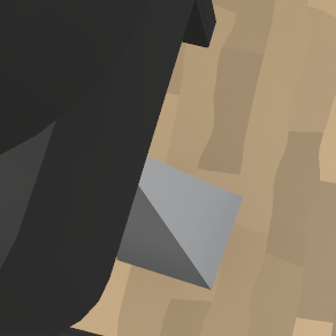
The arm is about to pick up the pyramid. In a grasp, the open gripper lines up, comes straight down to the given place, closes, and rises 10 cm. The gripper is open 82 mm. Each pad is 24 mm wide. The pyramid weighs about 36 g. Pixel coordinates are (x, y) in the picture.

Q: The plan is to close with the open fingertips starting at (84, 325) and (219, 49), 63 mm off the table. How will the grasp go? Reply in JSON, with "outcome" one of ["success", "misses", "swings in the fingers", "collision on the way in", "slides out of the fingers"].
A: {"outcome": "success"}
